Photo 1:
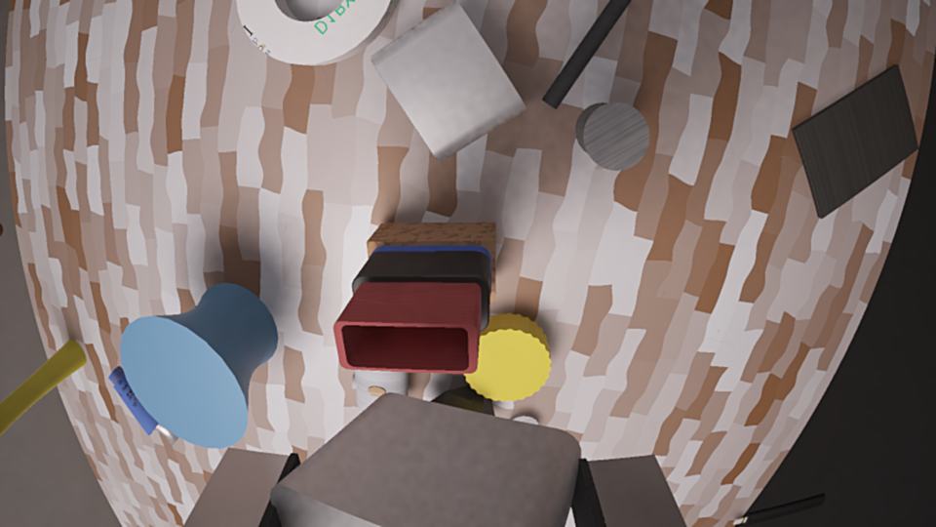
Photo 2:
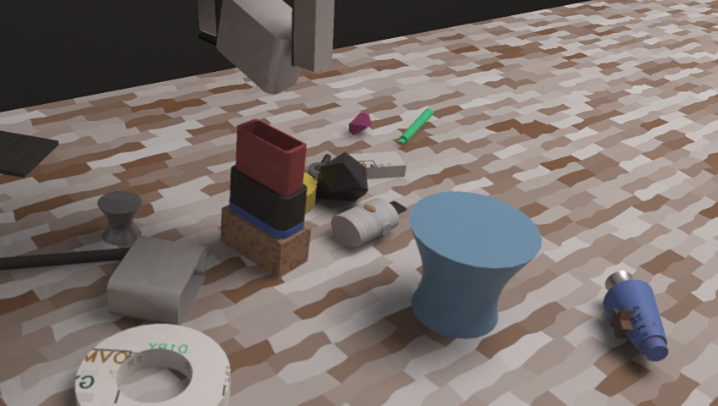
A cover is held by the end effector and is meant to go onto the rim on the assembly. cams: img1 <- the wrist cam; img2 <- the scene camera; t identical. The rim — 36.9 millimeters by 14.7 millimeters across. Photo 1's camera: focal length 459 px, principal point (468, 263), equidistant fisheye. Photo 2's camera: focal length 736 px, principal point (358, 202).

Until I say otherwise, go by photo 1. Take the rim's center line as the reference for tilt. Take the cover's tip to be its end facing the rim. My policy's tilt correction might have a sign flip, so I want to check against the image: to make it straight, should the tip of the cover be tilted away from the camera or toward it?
The tip should be tilted toward the camera.
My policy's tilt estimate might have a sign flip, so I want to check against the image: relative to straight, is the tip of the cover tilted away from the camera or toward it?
The tip is tilted away from the camera.
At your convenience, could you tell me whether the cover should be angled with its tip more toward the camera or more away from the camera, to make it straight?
Toward
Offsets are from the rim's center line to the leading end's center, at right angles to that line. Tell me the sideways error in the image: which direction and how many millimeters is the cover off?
Right, 19.3 mm
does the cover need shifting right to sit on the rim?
no
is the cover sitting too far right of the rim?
yes
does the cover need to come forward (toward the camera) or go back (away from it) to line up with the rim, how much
forward, 1.6 mm
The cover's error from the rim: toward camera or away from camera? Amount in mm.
Away from camera, 1.6 mm.
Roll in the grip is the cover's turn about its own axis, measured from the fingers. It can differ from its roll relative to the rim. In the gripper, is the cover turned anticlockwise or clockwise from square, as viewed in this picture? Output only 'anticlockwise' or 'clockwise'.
clockwise
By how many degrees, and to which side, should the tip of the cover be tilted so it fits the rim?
18.5° to the left
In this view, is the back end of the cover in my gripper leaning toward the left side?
Yes
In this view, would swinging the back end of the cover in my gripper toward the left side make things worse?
Yes
